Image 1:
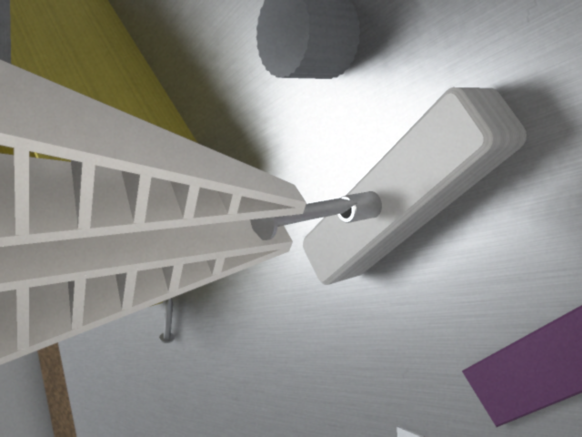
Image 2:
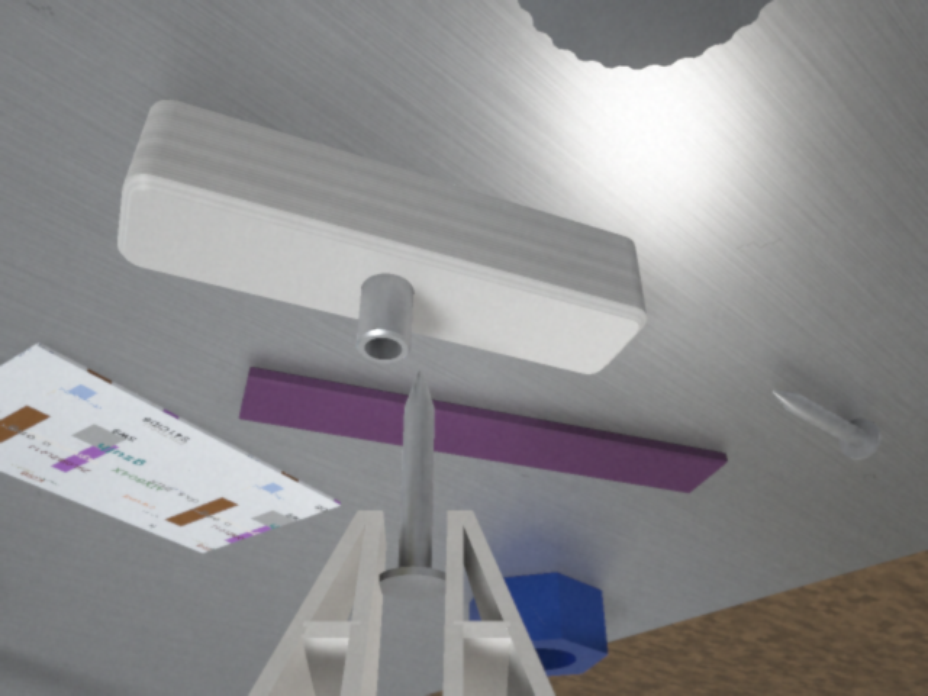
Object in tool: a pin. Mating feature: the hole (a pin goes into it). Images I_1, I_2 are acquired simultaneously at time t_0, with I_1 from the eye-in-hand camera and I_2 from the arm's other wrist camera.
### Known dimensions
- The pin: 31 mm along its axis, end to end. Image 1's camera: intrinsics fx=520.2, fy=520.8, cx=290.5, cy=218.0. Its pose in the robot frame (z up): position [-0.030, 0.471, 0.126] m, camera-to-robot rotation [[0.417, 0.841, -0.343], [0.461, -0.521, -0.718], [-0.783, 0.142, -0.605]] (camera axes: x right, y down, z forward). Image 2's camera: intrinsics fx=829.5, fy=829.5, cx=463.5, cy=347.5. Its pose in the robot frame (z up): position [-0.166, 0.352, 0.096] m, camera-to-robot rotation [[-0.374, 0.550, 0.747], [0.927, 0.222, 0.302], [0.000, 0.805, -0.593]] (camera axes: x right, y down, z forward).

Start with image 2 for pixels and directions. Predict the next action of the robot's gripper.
Move the pin 5.4 mm to the left and 3.2 mm nearer to the camera. Then slide it straight in.
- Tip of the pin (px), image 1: (356, 202)
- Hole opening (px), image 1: (345, 209)
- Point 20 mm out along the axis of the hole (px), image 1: (288, 219)
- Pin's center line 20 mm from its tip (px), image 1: (299, 213)
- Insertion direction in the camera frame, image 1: [0.78, -0.14, 0.61]
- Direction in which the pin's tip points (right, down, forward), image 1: [0.77, -0.15, 0.62]
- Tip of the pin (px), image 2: (420, 371)
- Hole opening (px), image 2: (383, 348)
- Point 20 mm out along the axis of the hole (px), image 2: (374, 477)
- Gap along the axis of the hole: 1.3 mm
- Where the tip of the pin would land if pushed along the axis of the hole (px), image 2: (420, 364)
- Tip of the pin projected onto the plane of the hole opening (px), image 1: (360, 201)
